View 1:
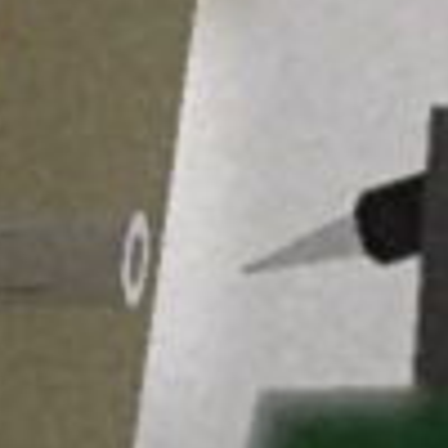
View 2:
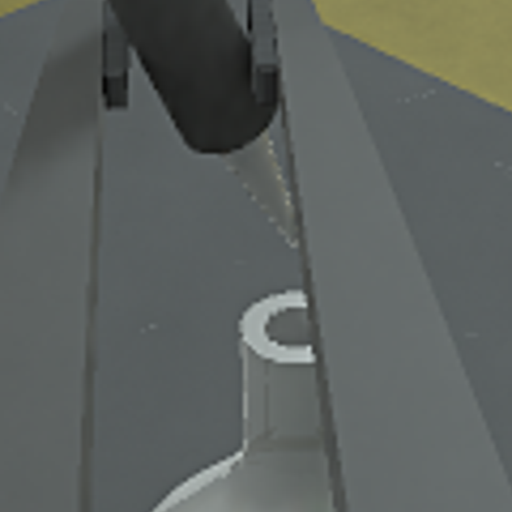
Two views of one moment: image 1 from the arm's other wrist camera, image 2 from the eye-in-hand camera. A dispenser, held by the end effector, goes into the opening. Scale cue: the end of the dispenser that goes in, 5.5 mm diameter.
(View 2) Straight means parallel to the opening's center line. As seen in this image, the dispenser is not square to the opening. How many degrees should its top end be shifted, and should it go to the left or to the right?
21.4 degrees, to the right
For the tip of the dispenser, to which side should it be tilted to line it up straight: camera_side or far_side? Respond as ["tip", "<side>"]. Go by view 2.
["tip", "camera_side"]
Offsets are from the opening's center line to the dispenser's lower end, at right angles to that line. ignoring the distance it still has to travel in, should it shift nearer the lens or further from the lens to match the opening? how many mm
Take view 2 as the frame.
further from the lens, 2.9 mm
